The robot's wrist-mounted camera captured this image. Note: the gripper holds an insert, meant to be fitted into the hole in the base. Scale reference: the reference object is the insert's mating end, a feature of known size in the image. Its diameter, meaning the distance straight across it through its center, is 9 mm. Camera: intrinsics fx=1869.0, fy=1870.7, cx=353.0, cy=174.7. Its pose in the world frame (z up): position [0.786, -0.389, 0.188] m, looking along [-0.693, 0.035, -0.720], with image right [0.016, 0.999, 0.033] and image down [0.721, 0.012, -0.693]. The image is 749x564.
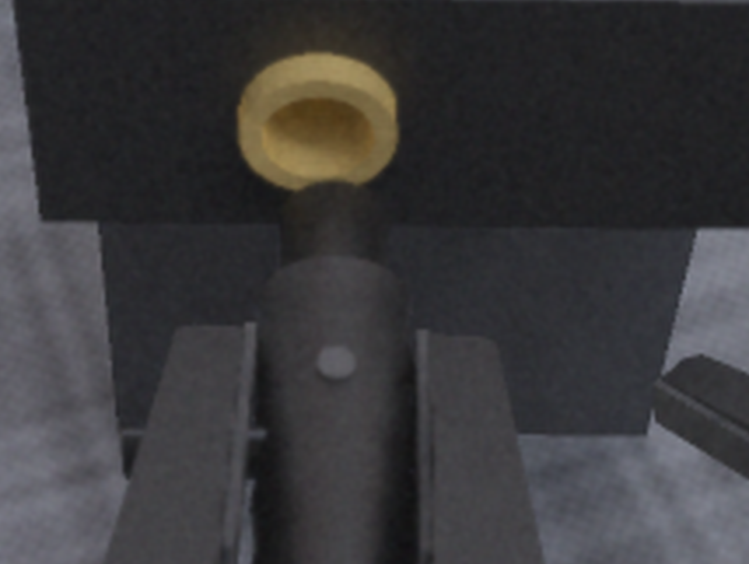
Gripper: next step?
Tilt the insert's tail end 2 degrees nearer to the camera, pivoting on its leading end. Shift the insert 0.001 m to the left and 0.005 m nearer to the camera. Then guide it straight in.
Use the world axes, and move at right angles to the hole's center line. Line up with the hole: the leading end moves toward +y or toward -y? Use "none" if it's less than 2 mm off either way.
none
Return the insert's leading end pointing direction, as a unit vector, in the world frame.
[-1.00, 0.01, 0.04]
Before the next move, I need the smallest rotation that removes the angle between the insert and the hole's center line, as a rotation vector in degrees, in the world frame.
[0, -2, 0]
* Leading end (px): (333, 214)
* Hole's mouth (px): (318, 138)
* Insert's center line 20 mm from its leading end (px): (334, 414)
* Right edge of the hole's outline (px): (374, 137)
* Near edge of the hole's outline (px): (317, 97)
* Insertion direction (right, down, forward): [-0.02, -0.72, 0.69]
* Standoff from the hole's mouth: 0.004 m
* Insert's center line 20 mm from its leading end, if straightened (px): (335, 408)
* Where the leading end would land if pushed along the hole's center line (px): (333, 177)
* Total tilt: 2 degrees
